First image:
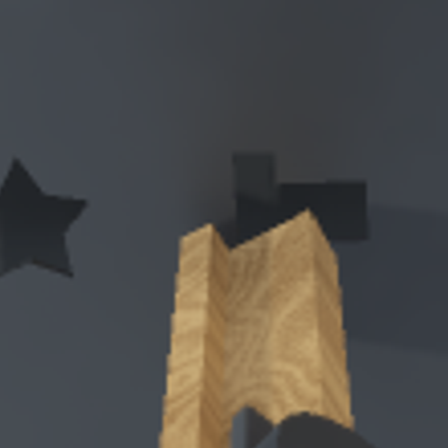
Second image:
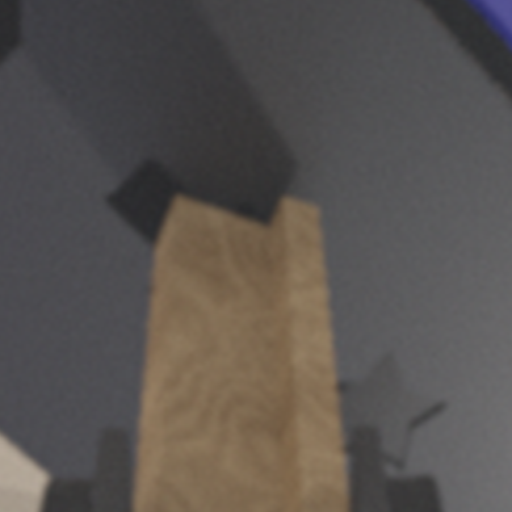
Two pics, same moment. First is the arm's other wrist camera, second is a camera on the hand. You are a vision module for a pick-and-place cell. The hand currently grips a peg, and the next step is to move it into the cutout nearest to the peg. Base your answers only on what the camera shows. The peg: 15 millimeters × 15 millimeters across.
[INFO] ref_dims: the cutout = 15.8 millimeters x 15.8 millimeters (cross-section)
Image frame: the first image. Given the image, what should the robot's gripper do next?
Roll the peg 25° clockwise, as seen from its tail end. Move the peg 4 mm right and 4 mm closer to the camera. Then push it straight in.

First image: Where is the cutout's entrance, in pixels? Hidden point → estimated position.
(301, 213)

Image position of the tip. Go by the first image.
(267, 259)

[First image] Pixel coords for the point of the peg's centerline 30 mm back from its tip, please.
(268, 370)

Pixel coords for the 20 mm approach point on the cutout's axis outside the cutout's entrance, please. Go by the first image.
(305, 280)

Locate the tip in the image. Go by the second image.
(229, 242)

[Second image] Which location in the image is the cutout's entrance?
(177, 226)

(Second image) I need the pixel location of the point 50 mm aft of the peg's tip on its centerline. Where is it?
(229, 467)

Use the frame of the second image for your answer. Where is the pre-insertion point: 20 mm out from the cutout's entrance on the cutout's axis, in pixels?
(172, 301)

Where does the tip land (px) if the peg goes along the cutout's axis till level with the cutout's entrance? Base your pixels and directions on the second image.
(229, 228)

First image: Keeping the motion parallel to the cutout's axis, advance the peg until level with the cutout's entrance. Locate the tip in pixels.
(267, 246)
